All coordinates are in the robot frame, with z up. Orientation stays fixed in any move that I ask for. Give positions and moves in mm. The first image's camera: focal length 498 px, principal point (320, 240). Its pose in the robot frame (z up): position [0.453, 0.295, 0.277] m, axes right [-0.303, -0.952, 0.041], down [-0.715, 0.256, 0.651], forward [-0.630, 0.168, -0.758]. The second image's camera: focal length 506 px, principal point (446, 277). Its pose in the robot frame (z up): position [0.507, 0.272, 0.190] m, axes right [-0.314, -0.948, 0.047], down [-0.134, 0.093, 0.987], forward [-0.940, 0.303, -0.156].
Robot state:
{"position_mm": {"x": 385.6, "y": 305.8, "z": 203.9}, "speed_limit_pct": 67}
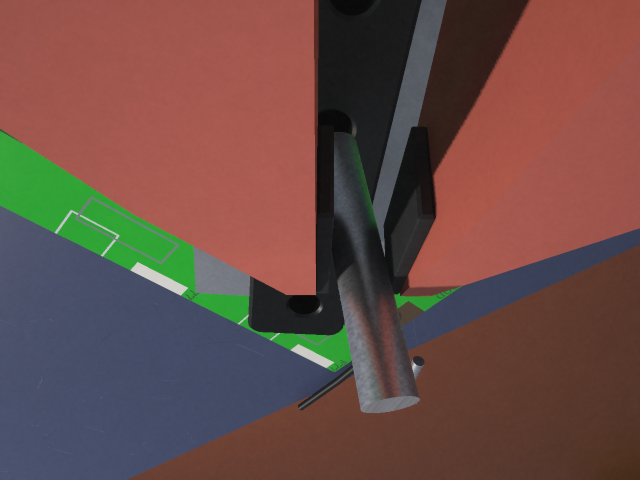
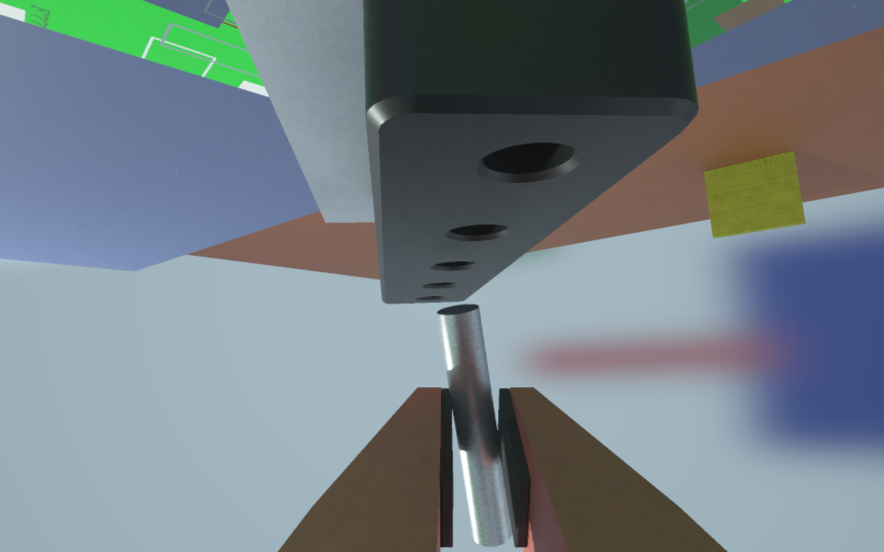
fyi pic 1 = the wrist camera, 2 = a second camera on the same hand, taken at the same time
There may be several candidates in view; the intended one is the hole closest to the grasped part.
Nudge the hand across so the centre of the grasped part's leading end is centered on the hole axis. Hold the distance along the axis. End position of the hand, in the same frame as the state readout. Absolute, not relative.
{"x": 384.3, "y": 306.3, "z": 203.9}
